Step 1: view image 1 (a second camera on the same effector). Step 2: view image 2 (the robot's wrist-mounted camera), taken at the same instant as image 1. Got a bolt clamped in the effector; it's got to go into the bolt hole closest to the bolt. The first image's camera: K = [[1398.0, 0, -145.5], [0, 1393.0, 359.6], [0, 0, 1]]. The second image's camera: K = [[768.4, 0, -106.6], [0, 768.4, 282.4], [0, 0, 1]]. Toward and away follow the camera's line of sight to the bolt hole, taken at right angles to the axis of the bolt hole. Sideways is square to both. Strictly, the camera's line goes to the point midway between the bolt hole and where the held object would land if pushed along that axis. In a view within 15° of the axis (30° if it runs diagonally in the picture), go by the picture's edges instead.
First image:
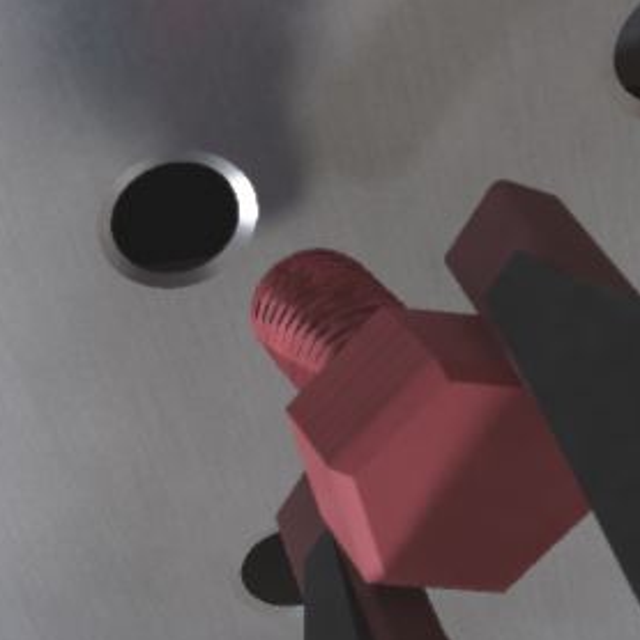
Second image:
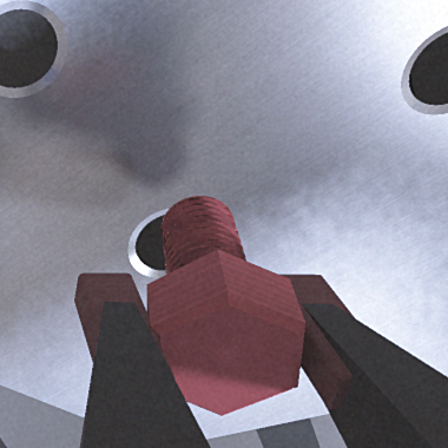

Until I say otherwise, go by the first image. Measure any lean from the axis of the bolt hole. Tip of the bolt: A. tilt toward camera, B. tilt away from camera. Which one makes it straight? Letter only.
A
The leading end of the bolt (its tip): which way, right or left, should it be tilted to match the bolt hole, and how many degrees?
Right, 7.9°
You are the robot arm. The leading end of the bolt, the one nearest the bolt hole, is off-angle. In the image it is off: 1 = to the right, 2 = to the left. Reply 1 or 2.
2
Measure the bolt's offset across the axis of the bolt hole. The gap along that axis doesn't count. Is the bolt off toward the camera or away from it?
away
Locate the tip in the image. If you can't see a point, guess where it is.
(309, 303)
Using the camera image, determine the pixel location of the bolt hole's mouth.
(176, 221)
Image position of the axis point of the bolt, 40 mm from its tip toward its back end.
(440, 446)
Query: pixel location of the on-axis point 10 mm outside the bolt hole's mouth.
(188, 258)
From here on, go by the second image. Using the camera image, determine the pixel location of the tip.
(196, 224)
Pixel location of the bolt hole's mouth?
(170, 244)
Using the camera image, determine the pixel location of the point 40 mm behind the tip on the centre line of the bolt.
(219, 332)
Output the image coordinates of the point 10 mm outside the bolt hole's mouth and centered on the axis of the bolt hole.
(182, 265)
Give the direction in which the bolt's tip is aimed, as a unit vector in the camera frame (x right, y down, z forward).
[0.21, -0.56, 0.80]
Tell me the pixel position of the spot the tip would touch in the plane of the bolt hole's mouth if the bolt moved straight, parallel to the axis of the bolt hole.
(177, 191)
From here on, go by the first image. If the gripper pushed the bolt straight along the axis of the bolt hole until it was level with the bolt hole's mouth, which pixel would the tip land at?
(281, 242)
